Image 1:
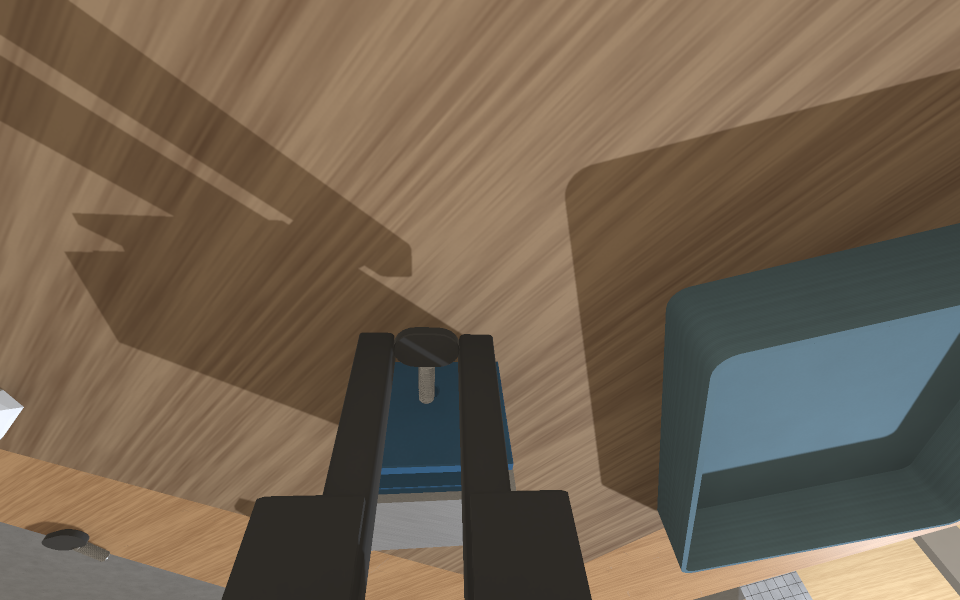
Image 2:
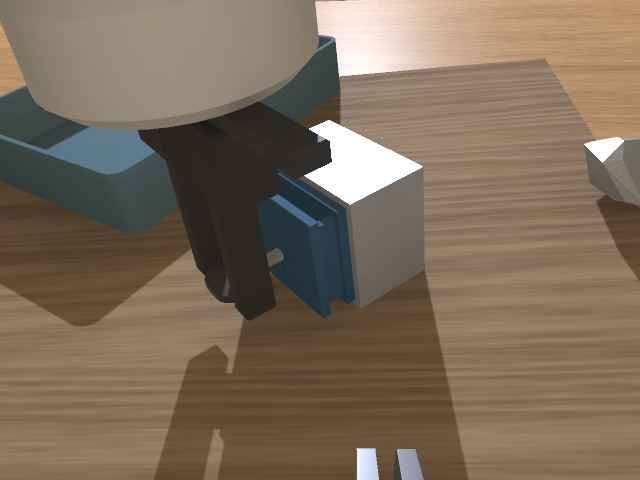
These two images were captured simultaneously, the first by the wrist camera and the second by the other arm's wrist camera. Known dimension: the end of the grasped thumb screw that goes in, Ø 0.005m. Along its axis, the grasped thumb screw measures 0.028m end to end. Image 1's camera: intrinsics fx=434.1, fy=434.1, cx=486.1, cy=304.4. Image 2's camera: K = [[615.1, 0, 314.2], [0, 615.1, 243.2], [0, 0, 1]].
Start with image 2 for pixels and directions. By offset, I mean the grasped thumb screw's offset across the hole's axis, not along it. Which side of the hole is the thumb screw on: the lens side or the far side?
the lens side
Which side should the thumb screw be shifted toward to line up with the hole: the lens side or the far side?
the far side
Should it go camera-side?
No.
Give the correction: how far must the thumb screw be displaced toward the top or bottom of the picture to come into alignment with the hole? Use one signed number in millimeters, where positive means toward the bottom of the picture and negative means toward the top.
+2 mm
